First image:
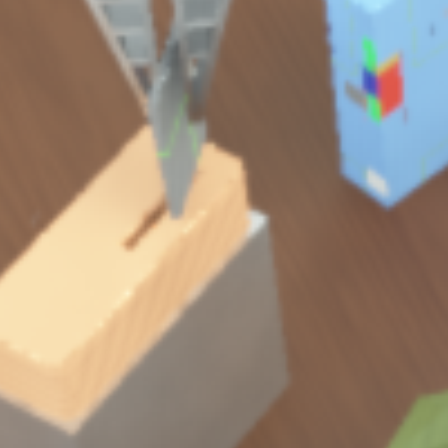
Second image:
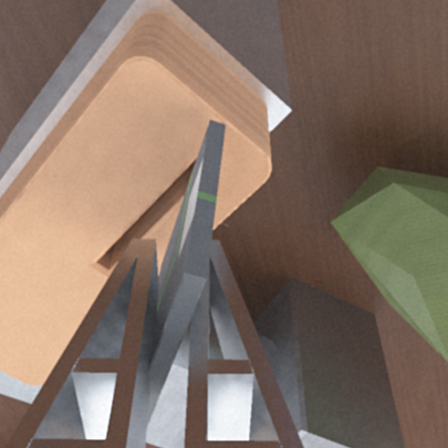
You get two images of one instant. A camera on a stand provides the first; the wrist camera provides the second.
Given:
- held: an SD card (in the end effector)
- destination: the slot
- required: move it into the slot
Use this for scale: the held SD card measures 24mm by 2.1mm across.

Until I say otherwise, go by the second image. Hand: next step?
Swing the SD card's back end 2° right, pivoting on its leading end. Twist it 24° clockwise, as seen from its back end. Move the SD card 5.4 mm left and 6.2 mm away from the camera. Then push it straight in.
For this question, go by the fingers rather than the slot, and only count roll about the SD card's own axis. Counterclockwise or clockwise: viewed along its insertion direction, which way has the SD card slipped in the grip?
It has slipped clockwise in the grip.
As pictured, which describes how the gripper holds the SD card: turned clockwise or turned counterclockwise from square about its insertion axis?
It's held turned clockwise from square.
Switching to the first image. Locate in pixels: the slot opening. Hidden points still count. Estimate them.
[161, 206]
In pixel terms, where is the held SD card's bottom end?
[189, 176]
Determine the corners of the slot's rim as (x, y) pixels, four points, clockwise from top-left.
[192, 166], [202, 171], [130, 248], [120, 243]
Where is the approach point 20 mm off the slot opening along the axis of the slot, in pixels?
[149, 138]
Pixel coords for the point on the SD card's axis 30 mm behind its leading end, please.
[166, 68]
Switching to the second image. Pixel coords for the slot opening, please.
[149, 220]
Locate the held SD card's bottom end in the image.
[191, 199]
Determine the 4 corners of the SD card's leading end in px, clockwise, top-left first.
[210, 118], [225, 123], [175, 267], [161, 263]
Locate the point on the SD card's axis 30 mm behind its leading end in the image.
[163, 352]
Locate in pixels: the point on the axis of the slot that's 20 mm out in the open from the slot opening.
[132, 313]
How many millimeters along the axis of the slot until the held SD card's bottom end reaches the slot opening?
2.2 mm
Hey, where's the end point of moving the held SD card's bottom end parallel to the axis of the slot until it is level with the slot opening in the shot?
[191, 190]
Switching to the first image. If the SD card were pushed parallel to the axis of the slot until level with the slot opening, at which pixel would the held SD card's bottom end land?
[190, 184]
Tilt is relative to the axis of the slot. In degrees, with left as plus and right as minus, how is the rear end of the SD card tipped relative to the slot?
+2°
